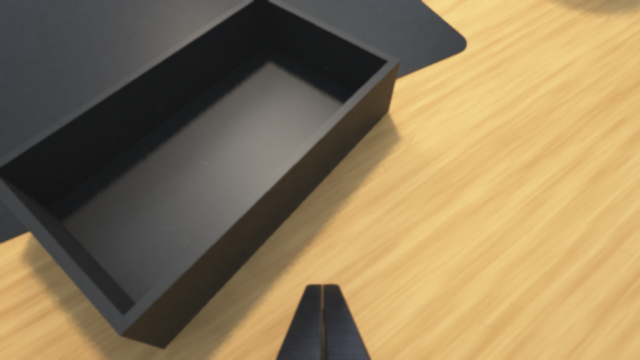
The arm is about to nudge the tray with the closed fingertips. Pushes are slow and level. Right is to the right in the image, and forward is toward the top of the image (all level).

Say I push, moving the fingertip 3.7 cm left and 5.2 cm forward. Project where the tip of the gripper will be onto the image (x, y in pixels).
[243, 175]

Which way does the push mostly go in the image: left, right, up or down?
up

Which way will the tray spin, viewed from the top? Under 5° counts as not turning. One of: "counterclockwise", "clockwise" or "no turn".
no turn

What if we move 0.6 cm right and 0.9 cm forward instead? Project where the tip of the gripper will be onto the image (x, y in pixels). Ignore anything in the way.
[338, 265]
